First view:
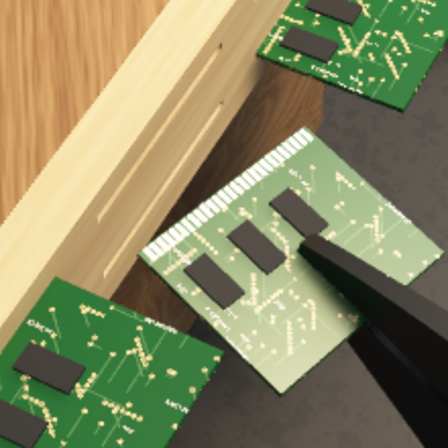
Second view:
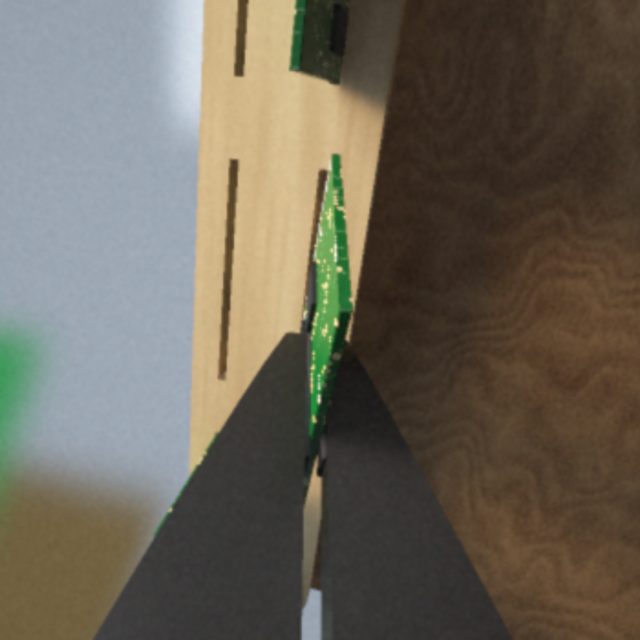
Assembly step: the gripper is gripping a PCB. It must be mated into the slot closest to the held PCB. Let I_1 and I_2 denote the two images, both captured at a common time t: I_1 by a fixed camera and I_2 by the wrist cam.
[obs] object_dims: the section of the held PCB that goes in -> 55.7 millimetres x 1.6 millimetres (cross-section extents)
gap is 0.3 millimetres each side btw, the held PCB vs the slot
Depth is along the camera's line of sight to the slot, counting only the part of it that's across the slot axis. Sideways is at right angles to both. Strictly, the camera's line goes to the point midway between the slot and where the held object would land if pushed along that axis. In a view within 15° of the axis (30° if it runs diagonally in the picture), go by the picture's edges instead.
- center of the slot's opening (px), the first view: (165, 185)
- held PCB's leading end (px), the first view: (223, 188)
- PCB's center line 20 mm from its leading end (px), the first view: (284, 246)
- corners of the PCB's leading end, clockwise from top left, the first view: (139, 250), (302, 127), (300, 130), (138, 254)
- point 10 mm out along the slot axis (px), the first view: (204, 201)
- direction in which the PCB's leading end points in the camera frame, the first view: [-0.70, -0.64, 0.31]
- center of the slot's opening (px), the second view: (309, 292)
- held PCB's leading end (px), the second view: (313, 281)
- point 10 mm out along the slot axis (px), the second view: (300, 306)
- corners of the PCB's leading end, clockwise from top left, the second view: (330, 157), (339, 158), (300, 372), (293, 371)
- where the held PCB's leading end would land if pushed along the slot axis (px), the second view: (321, 267)
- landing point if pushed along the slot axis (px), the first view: (180, 170)

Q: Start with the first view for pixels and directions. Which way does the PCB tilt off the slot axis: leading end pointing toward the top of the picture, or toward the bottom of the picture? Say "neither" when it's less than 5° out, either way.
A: up

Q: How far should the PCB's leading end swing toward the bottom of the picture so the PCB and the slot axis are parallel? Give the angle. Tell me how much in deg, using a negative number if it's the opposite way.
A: 20.1

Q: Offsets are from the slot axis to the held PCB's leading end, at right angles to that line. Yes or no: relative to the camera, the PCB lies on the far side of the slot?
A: Yes

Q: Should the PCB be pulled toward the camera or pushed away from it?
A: pulled

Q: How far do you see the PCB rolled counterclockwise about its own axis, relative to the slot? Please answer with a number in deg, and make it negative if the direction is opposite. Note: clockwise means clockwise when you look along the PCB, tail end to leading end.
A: -3.2

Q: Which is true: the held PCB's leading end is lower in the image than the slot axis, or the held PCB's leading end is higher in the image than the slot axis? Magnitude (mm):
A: 4.3 mm higher
